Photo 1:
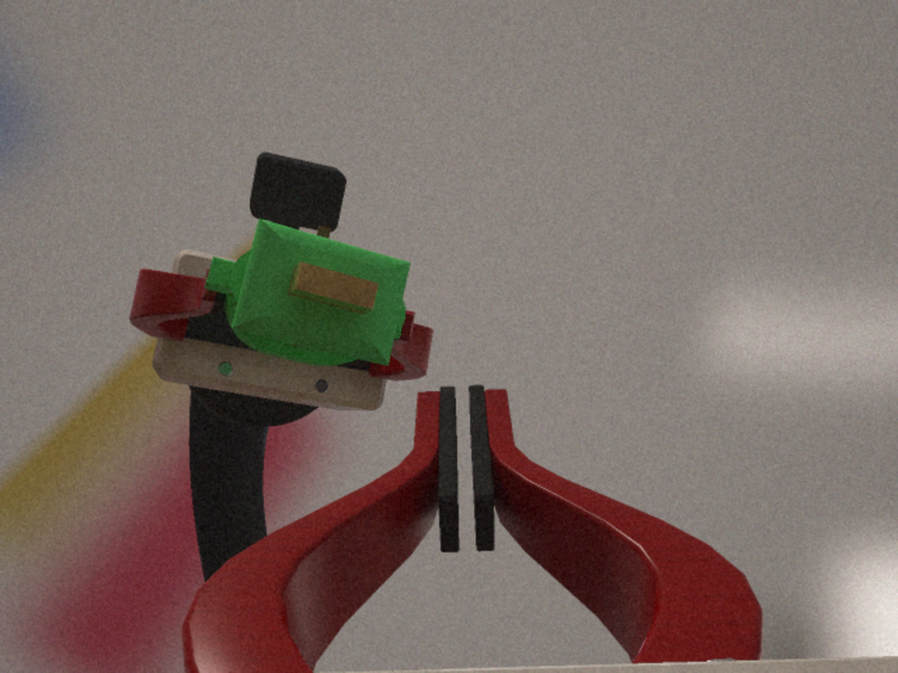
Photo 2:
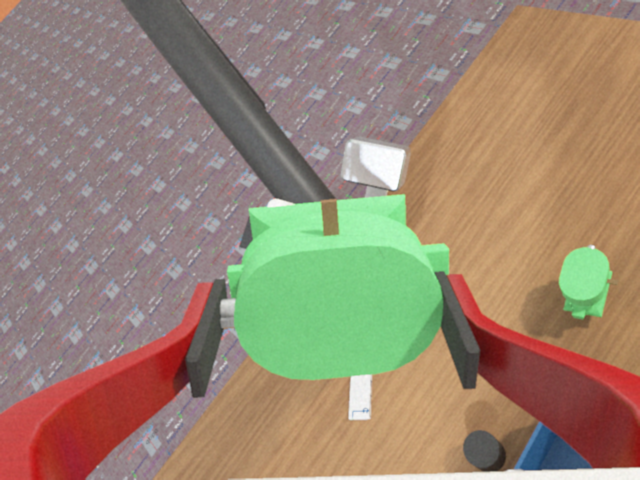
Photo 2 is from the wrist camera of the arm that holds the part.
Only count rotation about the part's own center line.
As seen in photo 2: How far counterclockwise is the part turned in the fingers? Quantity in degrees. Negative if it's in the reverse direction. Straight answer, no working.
3
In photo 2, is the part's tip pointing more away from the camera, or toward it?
away
